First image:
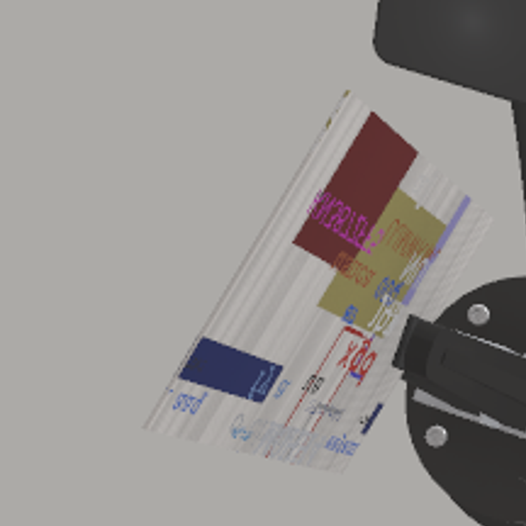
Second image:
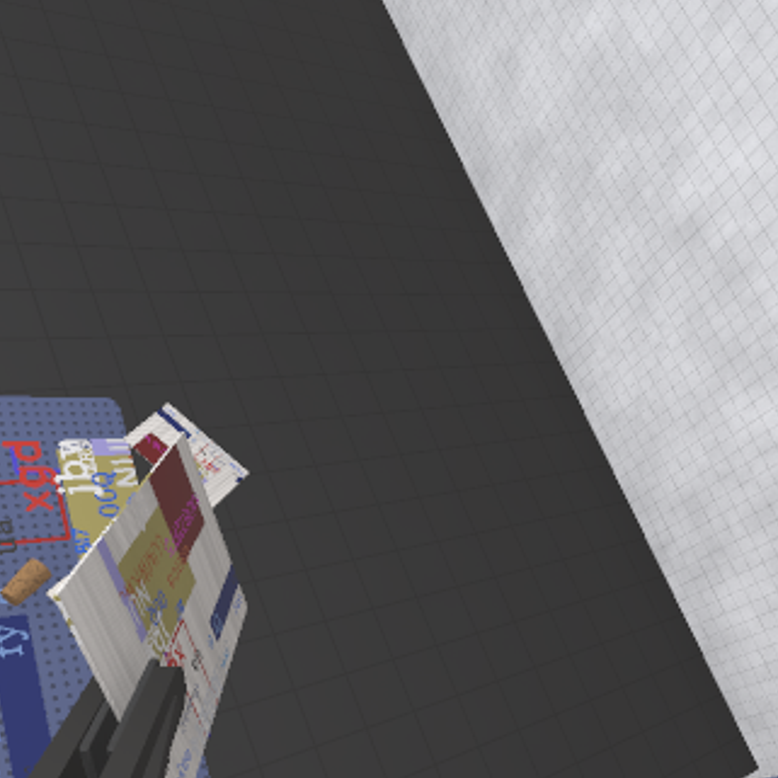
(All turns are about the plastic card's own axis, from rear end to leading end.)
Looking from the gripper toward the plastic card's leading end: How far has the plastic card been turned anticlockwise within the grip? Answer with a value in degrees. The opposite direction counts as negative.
12
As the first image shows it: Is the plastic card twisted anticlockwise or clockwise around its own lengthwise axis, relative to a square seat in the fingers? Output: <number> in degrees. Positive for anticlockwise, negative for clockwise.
-12
